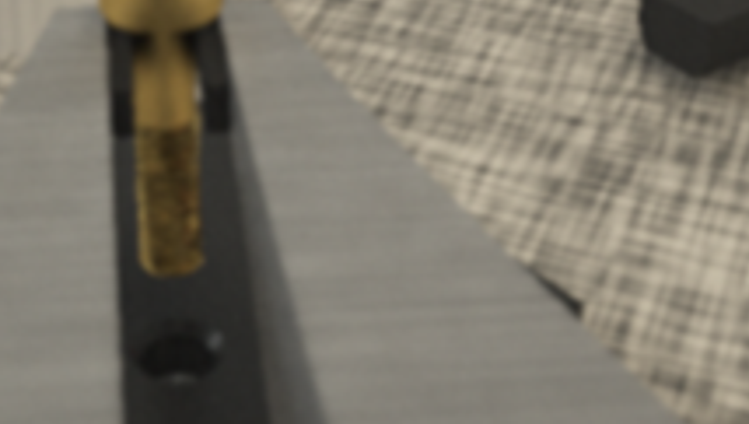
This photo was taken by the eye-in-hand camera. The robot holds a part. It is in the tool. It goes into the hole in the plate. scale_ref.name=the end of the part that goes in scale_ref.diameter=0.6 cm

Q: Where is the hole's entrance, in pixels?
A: (177, 349)
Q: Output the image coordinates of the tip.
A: (172, 259)
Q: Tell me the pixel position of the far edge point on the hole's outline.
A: (176, 325)
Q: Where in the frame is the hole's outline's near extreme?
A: (178, 375)
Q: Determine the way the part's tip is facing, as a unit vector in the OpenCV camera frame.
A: [0.05, 0.90, 0.44]
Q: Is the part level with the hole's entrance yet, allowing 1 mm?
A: no
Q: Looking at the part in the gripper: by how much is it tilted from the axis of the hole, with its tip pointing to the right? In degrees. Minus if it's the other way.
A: 1
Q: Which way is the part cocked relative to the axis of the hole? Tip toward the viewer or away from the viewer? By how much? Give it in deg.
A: 1 degree toward
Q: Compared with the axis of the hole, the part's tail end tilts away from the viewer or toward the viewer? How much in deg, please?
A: 1 degree away
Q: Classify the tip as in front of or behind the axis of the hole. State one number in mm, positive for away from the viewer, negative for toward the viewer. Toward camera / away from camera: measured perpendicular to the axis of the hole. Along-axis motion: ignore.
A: 4.6
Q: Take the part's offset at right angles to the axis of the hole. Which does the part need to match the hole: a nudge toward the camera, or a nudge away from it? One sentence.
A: It needs a nudge toward the camera.
